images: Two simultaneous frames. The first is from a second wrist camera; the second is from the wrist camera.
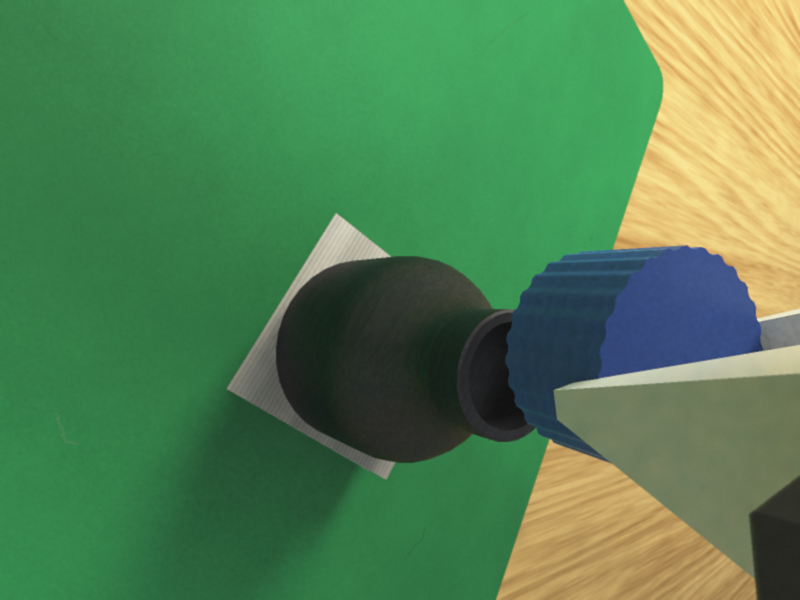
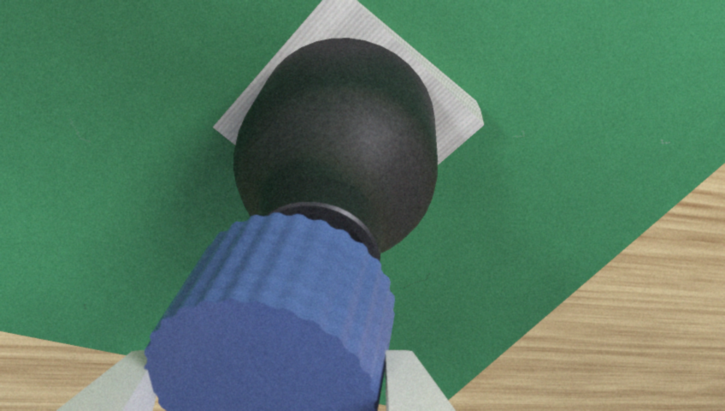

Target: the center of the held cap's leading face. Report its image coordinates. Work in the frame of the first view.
(585,349)

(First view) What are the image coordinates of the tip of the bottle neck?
(512,375)

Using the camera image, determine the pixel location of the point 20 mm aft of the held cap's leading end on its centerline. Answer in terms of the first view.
(679,362)

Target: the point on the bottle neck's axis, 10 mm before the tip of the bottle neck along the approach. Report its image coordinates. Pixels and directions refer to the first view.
(546,381)

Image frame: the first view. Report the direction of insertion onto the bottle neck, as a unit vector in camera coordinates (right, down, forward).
[-0.52, -0.01, 0.86]

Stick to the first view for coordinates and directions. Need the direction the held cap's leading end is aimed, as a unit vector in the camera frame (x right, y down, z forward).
[-0.44, -0.03, 0.90]

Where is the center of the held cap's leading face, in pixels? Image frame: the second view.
(295,297)

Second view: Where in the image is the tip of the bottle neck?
(313,259)

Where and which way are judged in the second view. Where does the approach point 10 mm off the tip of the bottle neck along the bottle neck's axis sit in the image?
(306,289)

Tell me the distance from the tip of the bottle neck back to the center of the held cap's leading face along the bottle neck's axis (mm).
21.1 mm

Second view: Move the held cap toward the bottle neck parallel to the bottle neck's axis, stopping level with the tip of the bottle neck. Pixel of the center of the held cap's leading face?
(313,230)

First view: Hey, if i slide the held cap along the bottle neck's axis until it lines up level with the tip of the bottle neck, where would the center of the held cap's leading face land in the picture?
(508,341)

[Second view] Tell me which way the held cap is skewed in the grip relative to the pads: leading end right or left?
right

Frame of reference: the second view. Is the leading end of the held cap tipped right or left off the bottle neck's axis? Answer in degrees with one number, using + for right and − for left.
5

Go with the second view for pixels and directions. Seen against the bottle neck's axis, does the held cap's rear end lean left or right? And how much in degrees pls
left, 5°

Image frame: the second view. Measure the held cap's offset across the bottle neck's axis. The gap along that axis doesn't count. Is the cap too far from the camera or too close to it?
Too close to the camera, by 7.2 mm.

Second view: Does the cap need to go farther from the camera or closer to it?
Farther from the camera, by 7.2 mm.

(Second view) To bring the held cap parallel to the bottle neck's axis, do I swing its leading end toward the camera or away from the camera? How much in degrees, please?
away, 1°

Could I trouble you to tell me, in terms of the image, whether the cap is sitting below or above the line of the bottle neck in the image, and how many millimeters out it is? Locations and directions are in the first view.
Above, 7.1 mm

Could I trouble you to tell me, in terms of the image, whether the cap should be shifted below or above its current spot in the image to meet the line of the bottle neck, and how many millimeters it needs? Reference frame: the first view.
Below, 7.1 mm
